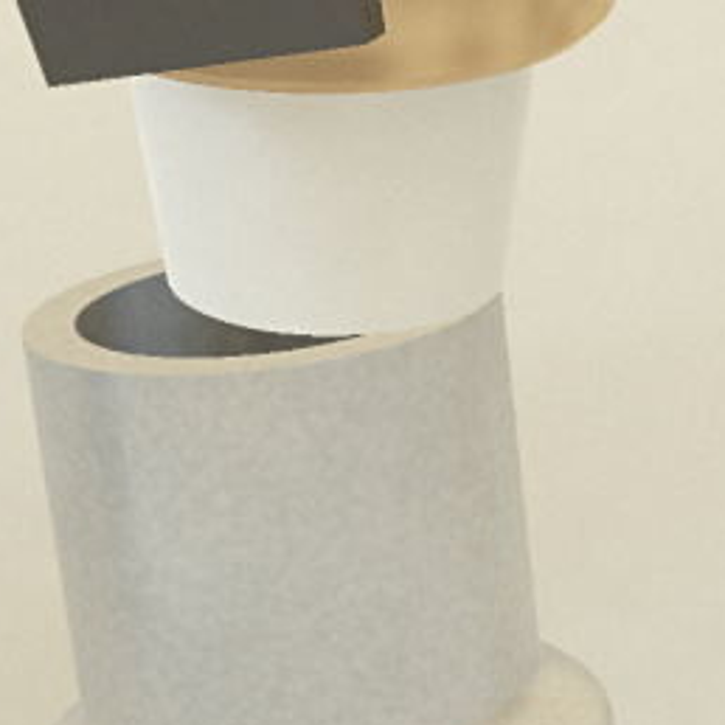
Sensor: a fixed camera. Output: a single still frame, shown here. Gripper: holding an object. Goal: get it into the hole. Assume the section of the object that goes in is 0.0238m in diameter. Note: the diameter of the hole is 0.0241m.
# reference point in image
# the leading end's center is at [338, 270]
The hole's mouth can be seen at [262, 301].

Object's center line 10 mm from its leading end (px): [333, 112]
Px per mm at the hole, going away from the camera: 4.1
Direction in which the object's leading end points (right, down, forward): [-0.03, 0.88, 0.47]
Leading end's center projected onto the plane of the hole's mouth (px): [348, 351]
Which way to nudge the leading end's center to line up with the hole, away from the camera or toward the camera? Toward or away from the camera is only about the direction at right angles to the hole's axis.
Away
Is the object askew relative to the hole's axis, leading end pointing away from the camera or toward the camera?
Away
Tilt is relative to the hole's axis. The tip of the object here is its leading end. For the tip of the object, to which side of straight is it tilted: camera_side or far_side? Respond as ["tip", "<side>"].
["tip", "far_side"]
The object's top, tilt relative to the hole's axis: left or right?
Right
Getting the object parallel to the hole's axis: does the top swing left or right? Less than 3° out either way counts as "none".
Left
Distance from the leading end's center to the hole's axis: 14.4 mm
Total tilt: 8°
